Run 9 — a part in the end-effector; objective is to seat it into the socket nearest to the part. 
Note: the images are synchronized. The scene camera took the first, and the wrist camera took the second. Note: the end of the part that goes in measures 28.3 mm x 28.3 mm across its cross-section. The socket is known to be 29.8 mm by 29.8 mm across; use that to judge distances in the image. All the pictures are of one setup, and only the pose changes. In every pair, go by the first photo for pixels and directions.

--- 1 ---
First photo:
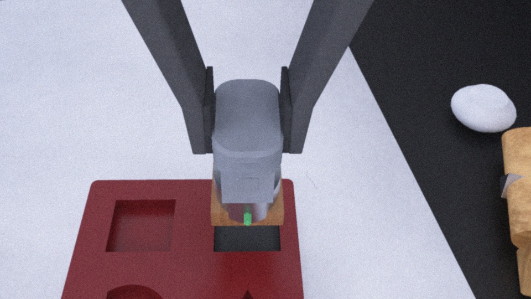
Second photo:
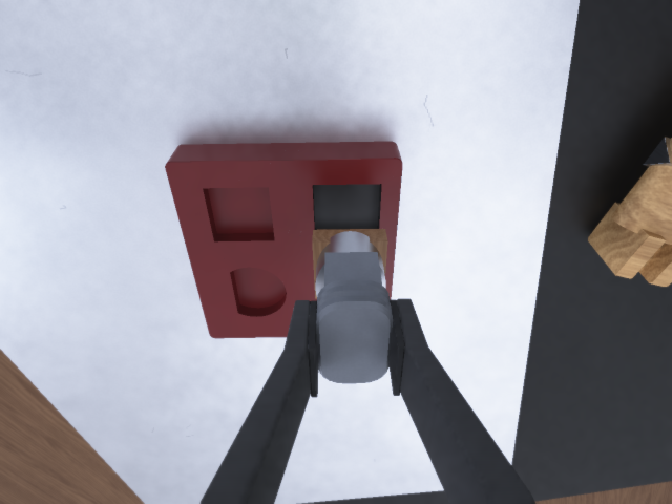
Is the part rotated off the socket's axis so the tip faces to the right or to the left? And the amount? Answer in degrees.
0 degrees
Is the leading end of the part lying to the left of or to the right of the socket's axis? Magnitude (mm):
0.0 mm
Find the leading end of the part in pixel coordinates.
(247, 198)
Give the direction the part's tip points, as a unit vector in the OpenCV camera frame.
[-0.03, 0.68, 0.73]

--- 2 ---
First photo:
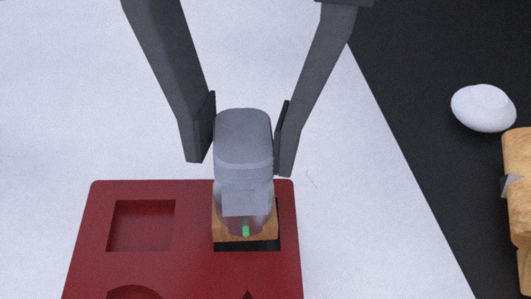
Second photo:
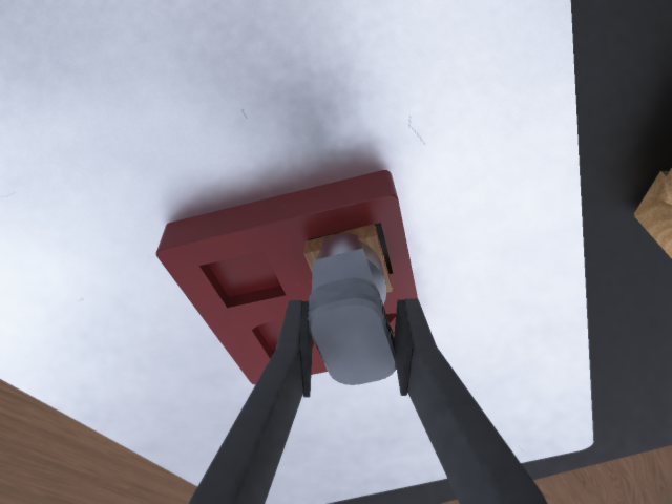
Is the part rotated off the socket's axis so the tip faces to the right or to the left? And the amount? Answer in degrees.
0 degrees
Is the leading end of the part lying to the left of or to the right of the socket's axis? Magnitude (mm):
1.3 mm left
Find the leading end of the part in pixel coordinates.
(244, 218)
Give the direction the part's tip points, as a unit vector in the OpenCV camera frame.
[-0.02, 0.77, 0.63]
